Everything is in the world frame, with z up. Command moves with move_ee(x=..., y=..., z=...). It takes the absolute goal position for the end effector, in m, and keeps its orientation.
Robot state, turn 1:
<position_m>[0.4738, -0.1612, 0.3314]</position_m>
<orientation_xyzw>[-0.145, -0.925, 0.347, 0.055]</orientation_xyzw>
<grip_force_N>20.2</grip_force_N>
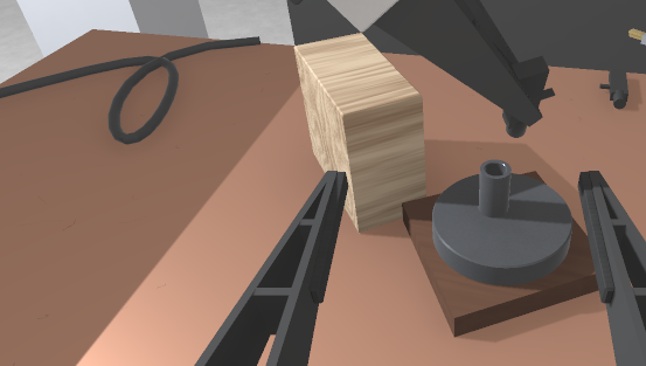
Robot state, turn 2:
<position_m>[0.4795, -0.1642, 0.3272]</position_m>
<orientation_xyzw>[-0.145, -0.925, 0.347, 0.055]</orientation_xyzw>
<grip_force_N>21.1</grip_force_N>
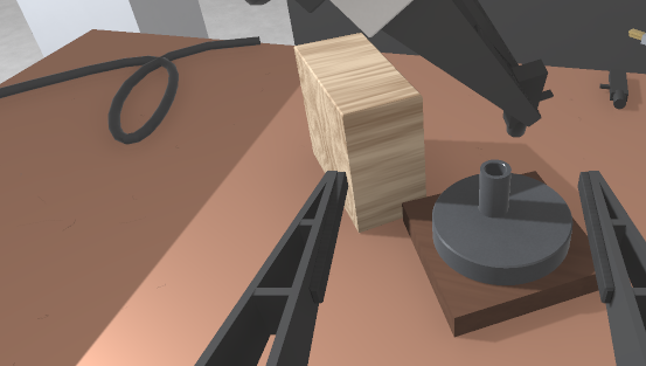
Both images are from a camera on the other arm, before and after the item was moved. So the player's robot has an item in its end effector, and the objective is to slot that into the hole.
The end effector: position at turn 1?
[0.4738, -0.1612, 0.3314]

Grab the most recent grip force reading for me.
21.1 N
